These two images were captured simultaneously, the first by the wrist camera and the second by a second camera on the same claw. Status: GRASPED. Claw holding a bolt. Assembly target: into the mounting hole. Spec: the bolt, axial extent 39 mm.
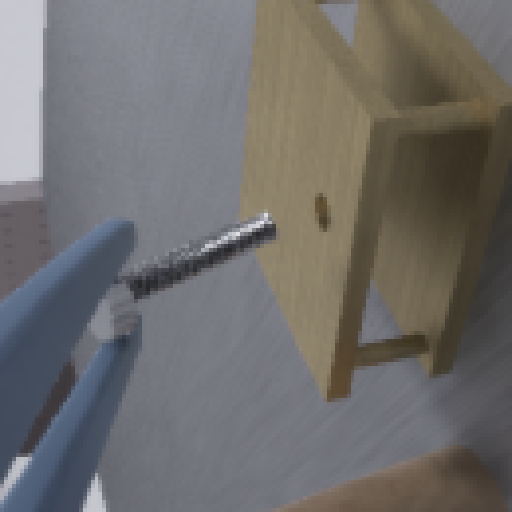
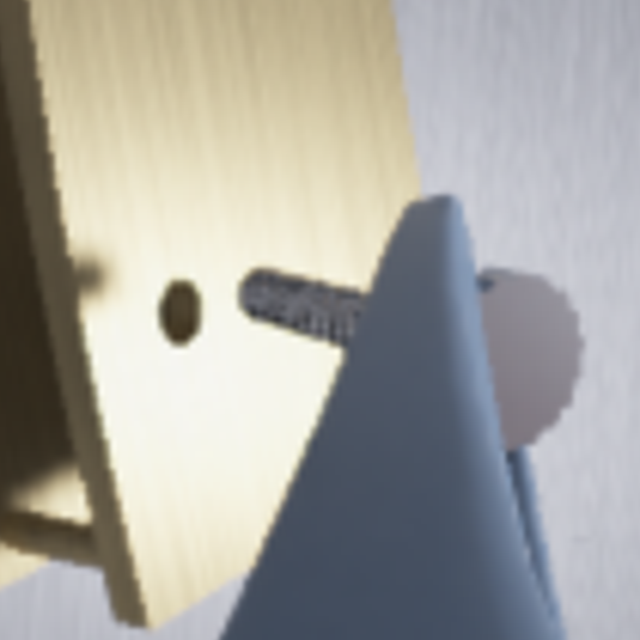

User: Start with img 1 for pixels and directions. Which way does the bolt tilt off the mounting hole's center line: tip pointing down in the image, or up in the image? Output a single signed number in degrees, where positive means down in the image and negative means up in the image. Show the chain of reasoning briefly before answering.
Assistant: Tip at (269, 226)
30 mm back along its center line: (134, 284)
If it were straight, that would be at (110, 249)
The difference has a component of 37.3 px down in the image
At about 5.73 px/mm, that's 37.3 / 5.73 = 6.5 mm
Its tail end leans asin(6.5 / 30) = 13° that way, so its tip points up in the image
Answer: -13
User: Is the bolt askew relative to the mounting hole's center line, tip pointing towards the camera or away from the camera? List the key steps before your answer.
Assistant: If it were straight, the bolt would be seen about 74° from end-on
It's seen about 58° from end-on
Its tail end leans 74 - 58 = 16° towards the camera, so its tip points away from the camera
Answer: away
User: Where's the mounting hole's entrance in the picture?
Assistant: (322, 212)
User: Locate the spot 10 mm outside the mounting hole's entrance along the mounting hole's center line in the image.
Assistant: (272, 220)
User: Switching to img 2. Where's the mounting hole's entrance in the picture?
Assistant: (181, 312)
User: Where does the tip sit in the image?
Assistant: (260, 293)
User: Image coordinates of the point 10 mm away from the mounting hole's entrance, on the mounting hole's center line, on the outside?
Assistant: (257, 316)
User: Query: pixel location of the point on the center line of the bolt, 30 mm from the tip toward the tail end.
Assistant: (449, 345)
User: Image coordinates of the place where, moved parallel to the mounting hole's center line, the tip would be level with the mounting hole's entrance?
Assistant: (182, 290)
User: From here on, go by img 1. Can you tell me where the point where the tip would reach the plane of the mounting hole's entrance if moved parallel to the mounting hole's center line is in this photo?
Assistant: (319, 218)
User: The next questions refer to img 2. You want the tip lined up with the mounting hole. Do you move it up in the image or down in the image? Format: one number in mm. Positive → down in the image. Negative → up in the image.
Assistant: 2.2
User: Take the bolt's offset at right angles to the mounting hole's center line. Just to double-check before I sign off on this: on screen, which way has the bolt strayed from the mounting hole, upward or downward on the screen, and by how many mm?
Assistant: Upward, 2.2 mm
